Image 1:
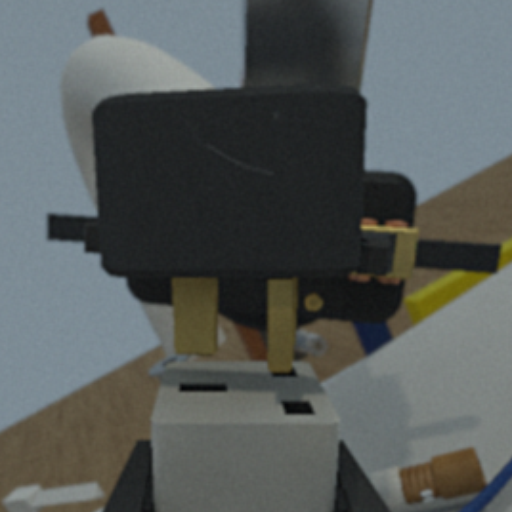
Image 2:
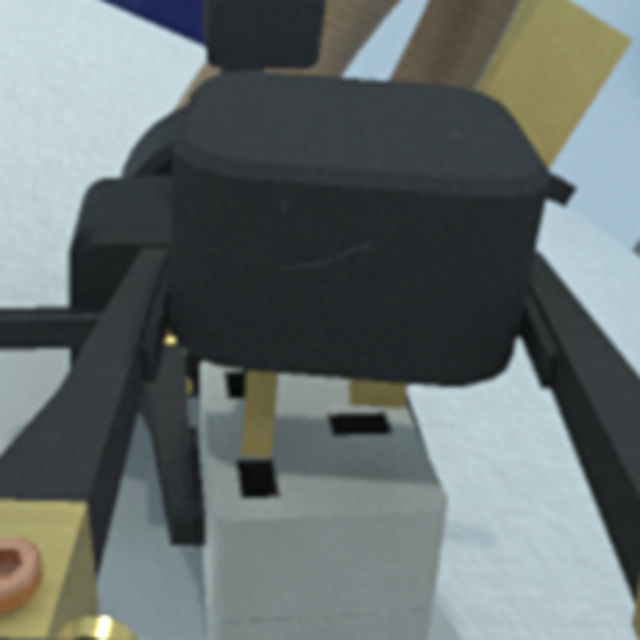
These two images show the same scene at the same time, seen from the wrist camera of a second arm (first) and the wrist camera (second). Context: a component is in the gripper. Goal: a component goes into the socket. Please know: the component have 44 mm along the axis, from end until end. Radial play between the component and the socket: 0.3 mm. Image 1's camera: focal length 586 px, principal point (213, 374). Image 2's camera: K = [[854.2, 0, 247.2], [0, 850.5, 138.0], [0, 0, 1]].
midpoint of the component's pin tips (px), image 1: (234, 354)
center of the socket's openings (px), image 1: (241, 387)
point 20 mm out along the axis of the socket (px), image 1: (242, 285)
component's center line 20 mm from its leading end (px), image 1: (233, 250)
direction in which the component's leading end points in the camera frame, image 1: [0.01, 0.97, 0.24]
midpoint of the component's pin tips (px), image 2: (324, 396)
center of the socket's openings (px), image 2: (311, 425)
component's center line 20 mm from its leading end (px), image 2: (338, 279)
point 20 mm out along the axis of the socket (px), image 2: (319, 309)
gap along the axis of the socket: 6.3 mm
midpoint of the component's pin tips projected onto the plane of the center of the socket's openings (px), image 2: (322, 431)
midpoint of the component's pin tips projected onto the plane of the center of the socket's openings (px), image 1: (234, 385)

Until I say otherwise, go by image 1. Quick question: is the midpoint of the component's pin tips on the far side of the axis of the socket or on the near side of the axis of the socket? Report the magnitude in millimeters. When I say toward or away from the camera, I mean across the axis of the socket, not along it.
1.5 mm to the far side

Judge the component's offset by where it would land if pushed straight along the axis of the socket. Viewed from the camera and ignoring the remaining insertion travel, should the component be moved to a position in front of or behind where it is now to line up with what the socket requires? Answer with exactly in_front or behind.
in_front

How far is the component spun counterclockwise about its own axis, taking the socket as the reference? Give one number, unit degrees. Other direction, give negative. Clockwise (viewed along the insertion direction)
-9.2

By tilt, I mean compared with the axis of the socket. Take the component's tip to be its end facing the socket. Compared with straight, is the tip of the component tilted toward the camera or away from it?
The tip is tilted 3.4° toward the camera.

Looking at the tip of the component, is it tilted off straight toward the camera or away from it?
Toward

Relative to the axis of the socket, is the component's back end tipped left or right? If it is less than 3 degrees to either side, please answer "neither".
neither

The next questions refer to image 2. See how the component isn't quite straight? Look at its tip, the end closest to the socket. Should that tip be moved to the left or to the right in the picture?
Right

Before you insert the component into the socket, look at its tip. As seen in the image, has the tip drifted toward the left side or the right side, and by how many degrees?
The left side, 1.6 degrees
